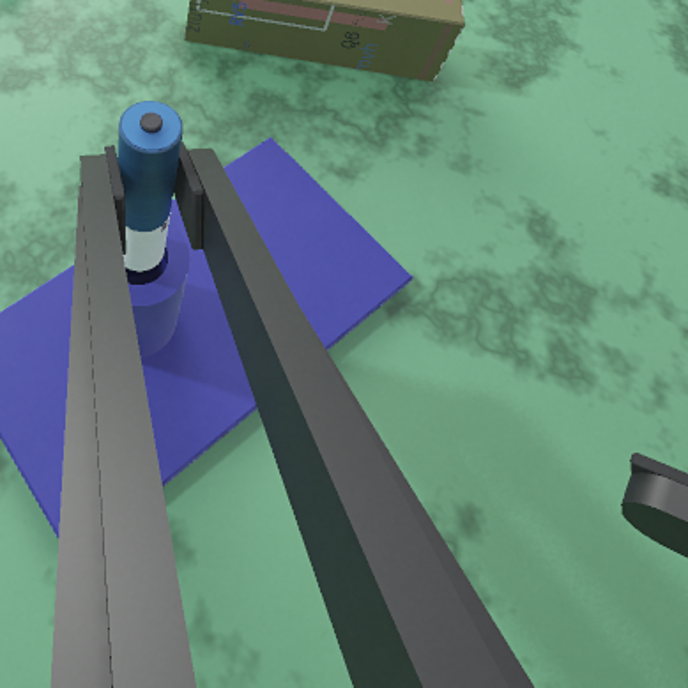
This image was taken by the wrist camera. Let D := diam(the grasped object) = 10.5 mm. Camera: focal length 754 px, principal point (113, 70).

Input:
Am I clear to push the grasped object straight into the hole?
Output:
Yes. It's lined up and straight, so slide it straight in.
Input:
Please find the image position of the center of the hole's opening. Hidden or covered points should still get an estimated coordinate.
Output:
(137, 255)
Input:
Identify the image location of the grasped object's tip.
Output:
(139, 248)
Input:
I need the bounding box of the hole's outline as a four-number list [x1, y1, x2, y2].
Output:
[106, 227, 168, 285]
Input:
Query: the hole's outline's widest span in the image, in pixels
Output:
62
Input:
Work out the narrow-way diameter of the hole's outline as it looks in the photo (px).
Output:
57
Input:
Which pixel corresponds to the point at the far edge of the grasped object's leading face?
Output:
(141, 226)
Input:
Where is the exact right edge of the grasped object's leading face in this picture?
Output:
(163, 250)
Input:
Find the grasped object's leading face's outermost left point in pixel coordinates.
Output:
(114, 245)
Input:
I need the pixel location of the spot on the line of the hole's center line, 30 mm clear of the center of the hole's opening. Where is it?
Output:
(144, 180)
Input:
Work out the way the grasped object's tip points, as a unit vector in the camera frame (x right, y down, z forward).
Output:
[-0.02, 0.63, 0.77]
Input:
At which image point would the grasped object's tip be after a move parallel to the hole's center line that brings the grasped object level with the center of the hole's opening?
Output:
(138, 253)
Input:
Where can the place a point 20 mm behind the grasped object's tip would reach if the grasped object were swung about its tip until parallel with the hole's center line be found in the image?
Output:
(143, 199)
